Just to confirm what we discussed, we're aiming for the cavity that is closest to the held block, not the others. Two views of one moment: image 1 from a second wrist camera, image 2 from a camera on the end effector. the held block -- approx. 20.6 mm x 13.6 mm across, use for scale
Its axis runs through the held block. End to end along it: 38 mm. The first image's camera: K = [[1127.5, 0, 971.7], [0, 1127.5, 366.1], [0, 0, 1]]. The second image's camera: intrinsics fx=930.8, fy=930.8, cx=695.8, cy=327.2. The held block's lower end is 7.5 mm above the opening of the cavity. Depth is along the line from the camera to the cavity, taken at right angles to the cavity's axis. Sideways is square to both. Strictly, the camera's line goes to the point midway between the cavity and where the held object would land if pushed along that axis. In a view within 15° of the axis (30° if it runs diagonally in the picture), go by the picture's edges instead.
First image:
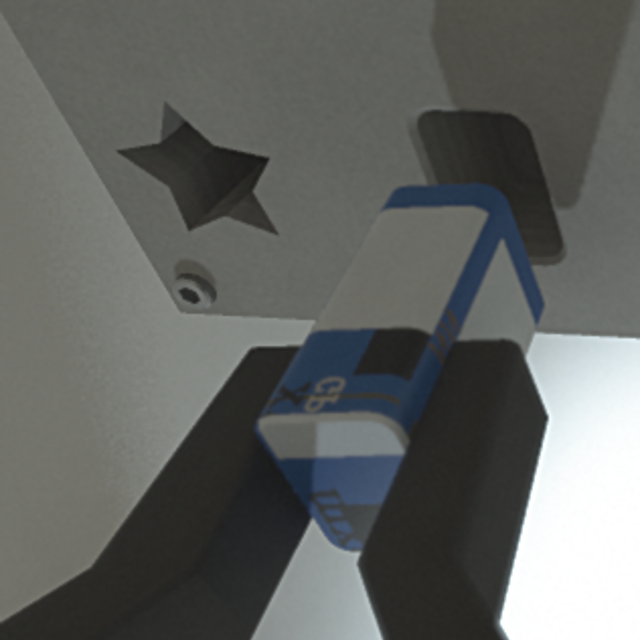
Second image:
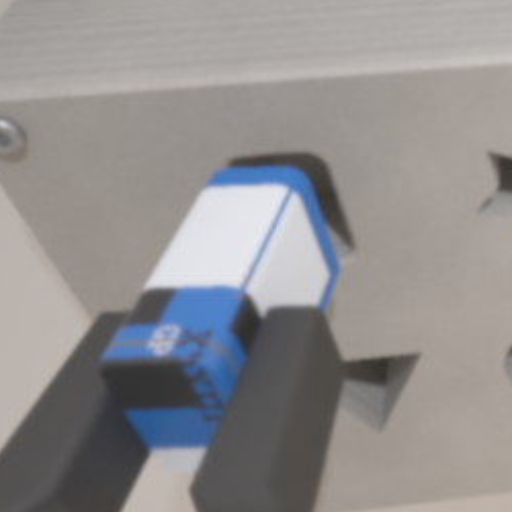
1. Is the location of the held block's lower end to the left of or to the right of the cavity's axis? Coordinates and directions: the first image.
right

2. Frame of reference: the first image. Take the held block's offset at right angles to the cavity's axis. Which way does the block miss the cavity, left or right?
right
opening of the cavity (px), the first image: (490, 190)
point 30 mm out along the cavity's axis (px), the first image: (374, 346)

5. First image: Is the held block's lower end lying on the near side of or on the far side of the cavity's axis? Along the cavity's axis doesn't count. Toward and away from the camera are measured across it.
far side

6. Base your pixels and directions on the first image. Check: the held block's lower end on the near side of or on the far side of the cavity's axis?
far side
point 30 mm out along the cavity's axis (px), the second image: (259, 356)
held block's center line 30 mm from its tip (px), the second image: (208, 373)
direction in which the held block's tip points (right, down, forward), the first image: [-0.03, -0.69, 0.72]

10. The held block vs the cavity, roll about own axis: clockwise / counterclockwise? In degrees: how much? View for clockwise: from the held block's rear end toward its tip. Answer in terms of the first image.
counterclockwise, 0.8 degrees

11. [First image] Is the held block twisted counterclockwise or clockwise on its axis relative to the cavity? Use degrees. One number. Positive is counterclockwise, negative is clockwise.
+0.8
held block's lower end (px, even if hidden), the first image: (471, 252)
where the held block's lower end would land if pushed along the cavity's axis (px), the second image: (287, 193)

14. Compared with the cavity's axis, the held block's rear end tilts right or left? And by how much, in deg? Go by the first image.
right, 6.5 degrees

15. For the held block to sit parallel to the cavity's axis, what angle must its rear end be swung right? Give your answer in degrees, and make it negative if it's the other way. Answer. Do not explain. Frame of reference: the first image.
-6.5
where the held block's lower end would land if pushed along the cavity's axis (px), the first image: (496, 217)

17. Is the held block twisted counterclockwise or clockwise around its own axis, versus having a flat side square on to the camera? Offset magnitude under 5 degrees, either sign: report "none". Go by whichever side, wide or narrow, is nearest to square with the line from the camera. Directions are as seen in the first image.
counterclockwise
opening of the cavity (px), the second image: (293, 214)
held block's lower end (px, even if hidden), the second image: (279, 224)
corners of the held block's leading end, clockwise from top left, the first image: (390, 187), (498, 184), (545, 310), (447, 313)
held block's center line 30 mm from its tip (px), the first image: (387, 432)
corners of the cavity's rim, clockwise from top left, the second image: (220, 162), (320, 153), (358, 260), (267, 269)

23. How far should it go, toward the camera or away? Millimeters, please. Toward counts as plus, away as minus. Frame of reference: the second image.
-4 mm

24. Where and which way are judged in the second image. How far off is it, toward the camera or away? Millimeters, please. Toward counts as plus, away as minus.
+4 mm
